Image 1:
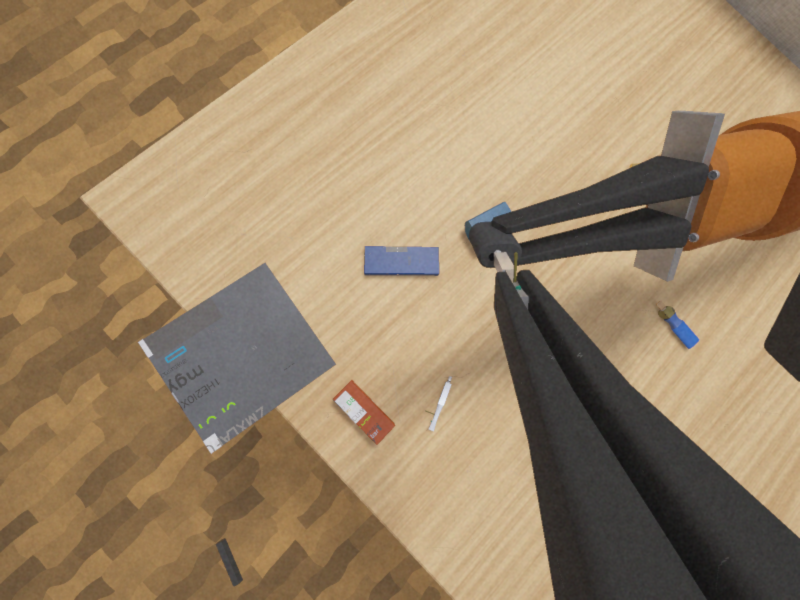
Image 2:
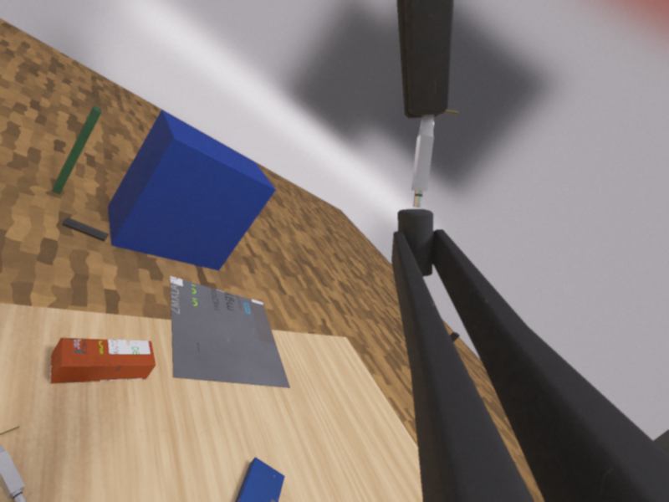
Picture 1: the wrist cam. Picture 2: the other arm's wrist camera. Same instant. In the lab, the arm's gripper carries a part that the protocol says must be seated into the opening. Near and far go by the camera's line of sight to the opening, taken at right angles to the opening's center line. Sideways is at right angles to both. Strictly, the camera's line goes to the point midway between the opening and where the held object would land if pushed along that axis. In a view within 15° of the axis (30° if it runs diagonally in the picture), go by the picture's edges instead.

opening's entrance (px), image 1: (492, 256)
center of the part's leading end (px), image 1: (497, 254)
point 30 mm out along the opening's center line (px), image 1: (509, 290)
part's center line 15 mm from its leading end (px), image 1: (503, 264)
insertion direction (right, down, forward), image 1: [-0.04, -0.51, 0.86]
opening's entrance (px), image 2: (411, 209)
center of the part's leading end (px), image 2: (417, 207)
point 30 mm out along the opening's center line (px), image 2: (412, 136)
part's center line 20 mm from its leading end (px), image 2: (422, 159)
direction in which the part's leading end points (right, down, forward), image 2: [-0.10, 0.99, 0.11]
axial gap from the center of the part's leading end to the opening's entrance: 0.11 cm
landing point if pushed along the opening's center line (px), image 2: (417, 209)
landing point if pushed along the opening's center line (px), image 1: (497, 253)
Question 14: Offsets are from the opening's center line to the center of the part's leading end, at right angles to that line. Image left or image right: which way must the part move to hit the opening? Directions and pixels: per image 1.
Image left
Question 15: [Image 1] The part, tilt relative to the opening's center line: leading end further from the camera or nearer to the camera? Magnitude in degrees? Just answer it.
9° further
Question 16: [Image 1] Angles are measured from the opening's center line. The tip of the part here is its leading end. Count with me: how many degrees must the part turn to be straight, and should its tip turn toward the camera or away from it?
9 degrees, toward the camera.
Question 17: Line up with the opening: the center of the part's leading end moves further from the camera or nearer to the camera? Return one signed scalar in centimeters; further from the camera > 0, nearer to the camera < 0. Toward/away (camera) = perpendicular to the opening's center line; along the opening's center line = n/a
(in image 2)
0.13
